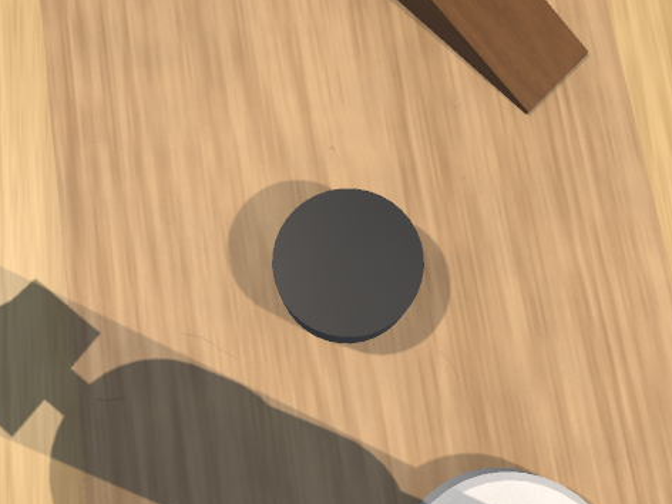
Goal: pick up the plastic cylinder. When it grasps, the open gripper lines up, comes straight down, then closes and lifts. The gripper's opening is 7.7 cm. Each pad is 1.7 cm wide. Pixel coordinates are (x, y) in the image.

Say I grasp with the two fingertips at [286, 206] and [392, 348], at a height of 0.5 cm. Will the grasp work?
Yes
